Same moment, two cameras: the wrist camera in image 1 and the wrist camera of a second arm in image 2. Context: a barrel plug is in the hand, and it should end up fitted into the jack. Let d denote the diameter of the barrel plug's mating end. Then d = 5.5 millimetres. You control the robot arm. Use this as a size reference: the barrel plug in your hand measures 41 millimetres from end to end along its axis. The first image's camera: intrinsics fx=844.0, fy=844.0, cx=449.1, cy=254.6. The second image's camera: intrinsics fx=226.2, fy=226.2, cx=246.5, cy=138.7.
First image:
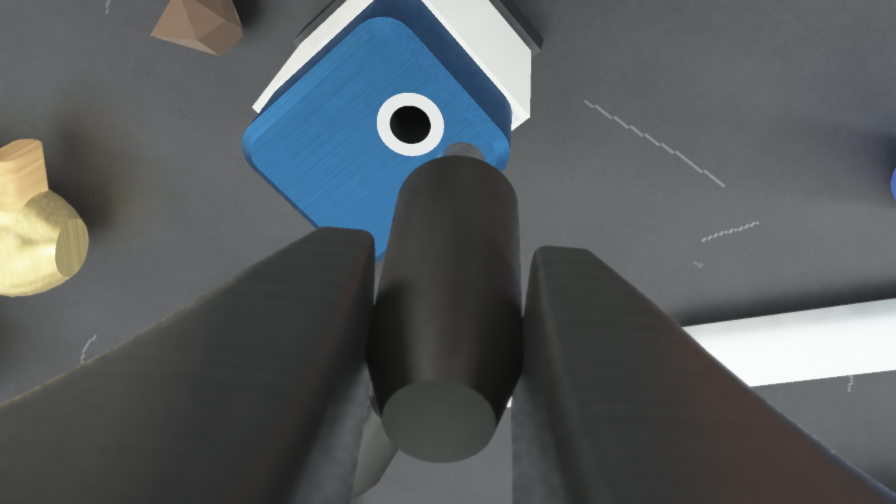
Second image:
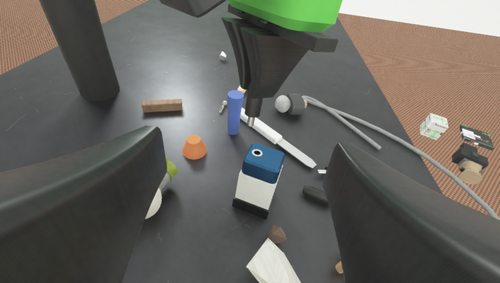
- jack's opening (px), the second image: (257, 152)
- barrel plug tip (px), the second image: (250, 125)

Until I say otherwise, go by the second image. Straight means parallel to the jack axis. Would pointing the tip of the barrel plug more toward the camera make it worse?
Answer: Yes
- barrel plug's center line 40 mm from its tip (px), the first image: (439, 412)
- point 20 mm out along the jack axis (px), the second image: (261, 134)
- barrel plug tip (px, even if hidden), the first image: (461, 161)
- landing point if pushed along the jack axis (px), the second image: (246, 147)
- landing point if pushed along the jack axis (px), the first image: (475, 84)

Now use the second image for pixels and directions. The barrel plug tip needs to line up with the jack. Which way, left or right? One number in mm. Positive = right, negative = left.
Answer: +10.4

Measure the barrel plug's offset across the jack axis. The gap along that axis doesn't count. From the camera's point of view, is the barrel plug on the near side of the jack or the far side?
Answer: The far side.
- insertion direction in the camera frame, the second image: [-0.14, 0.79, 0.60]
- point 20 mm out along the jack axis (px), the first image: (388, 190)
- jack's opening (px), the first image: (410, 124)
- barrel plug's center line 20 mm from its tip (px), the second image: (253, 103)
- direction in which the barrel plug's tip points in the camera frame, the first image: [0.05, -0.54, 0.84]

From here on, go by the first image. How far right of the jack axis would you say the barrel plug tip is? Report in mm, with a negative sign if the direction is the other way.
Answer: +7.3

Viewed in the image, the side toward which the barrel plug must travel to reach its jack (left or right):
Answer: Left
